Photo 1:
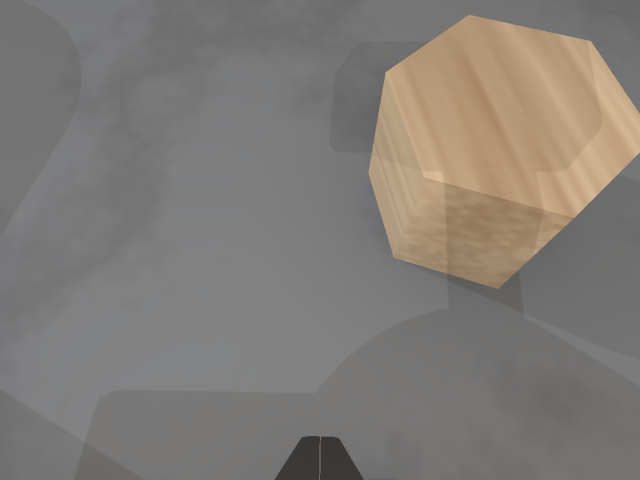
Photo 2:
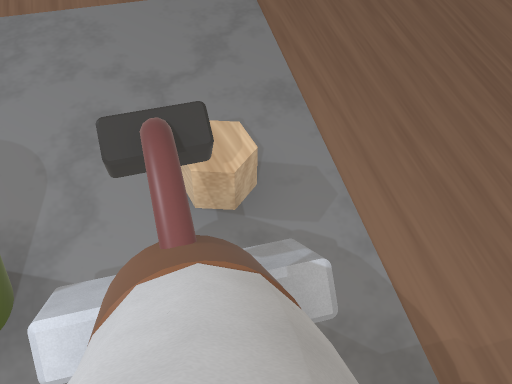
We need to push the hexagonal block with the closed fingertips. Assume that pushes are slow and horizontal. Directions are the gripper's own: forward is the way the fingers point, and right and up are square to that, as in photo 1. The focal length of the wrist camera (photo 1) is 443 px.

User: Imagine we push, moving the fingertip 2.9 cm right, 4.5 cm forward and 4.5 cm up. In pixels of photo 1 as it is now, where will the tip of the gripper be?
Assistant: [431, 188]

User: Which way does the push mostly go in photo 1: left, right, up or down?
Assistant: up

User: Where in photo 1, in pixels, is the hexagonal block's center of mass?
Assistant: [484, 158]

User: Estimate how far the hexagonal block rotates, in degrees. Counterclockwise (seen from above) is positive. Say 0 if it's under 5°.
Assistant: -11
